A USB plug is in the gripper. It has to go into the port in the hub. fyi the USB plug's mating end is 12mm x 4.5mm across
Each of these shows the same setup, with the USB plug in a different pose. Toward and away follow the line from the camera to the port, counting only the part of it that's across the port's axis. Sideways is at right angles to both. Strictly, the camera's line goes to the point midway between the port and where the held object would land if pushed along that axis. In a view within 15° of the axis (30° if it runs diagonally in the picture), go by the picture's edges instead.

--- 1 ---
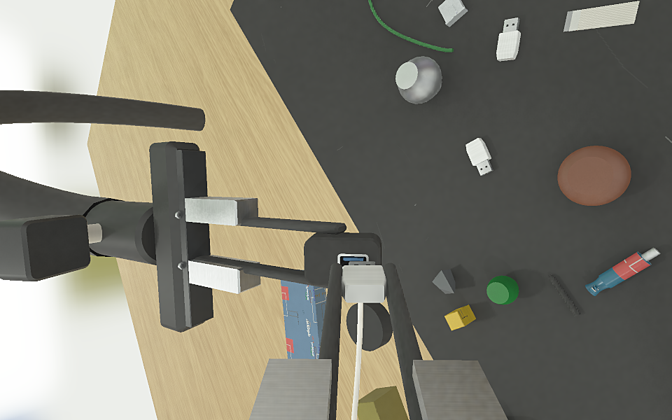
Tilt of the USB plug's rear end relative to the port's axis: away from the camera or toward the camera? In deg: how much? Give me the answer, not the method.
0°
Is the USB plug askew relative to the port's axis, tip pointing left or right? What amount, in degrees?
left, 6°
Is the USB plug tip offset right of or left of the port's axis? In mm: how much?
right, 4.6 mm
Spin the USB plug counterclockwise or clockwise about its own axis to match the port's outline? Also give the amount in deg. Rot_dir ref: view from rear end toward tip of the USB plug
0°

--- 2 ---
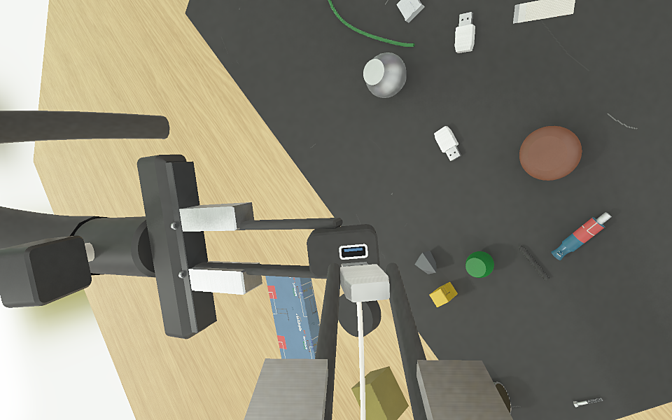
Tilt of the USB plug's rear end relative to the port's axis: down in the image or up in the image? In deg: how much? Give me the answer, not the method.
up, 2°
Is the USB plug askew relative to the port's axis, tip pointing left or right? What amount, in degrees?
left, 10°
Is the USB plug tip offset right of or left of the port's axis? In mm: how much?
right, 0.2 mm
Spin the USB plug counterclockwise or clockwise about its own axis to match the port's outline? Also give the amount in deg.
counterclockwise, 3°

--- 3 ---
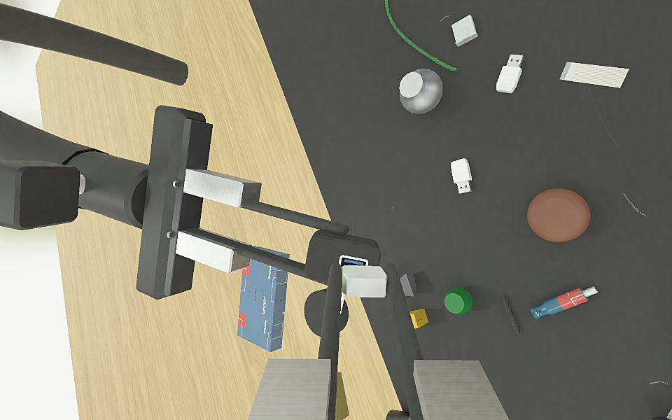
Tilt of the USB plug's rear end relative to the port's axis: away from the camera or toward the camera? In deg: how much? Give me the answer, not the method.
toward, 7°
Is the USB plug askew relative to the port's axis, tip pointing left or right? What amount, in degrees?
left, 3°
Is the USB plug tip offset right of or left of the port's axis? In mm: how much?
right, 3.2 mm
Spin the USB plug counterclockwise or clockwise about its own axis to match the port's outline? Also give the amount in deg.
clockwise, 9°

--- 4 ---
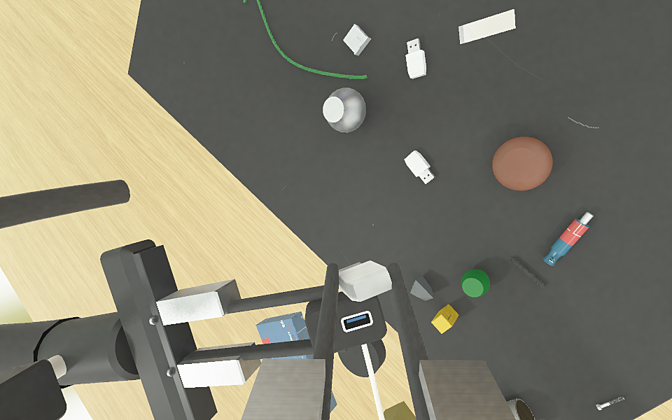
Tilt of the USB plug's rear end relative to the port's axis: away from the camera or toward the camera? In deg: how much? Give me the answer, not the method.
toward, 1°
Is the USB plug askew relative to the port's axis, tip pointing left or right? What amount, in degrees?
left, 11°
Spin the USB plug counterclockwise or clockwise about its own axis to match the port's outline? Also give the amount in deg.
clockwise, 2°

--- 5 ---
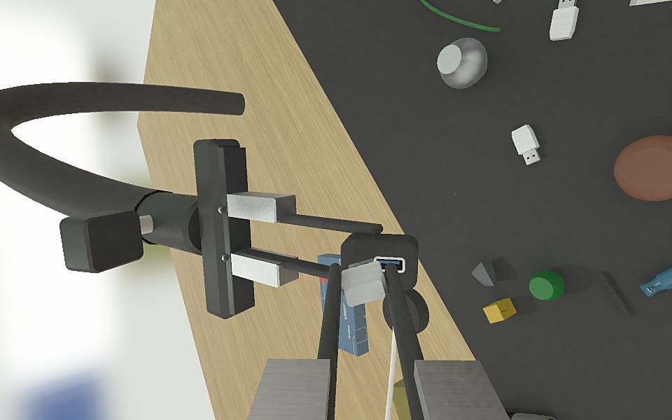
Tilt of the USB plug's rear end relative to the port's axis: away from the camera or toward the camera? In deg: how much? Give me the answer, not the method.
toward, 6°
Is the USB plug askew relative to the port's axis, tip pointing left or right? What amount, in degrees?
left, 10°
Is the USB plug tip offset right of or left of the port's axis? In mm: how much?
left, 11.5 mm
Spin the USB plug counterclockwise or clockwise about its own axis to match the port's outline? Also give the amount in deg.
clockwise, 16°

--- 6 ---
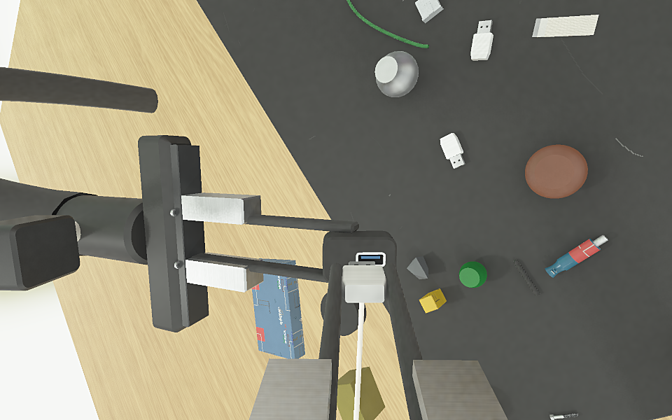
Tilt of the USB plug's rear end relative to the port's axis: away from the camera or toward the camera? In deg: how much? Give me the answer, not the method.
toward, 2°
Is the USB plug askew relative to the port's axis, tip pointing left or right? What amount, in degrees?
right, 2°
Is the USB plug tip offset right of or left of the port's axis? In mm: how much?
left, 5.0 mm
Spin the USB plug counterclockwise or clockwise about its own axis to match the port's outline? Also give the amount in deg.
clockwise, 1°

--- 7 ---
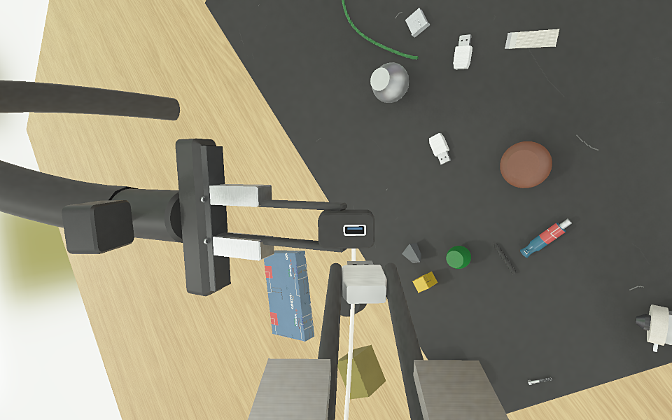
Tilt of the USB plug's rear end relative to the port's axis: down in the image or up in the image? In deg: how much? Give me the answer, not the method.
down, 1°
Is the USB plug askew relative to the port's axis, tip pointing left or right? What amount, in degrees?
left, 2°
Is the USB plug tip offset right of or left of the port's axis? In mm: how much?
right, 0.9 mm
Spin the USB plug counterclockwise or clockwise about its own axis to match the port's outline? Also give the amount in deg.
0°

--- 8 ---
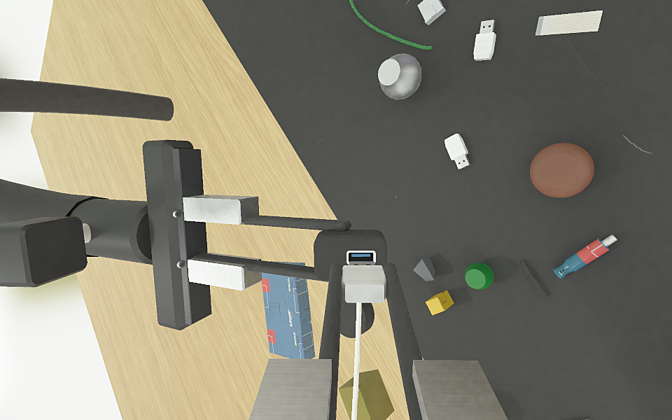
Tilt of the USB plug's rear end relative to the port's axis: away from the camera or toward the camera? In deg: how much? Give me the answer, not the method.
0°
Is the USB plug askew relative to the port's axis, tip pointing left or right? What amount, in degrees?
0°
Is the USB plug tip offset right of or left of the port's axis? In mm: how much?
0.0 mm
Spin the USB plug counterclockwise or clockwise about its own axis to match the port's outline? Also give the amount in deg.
0°
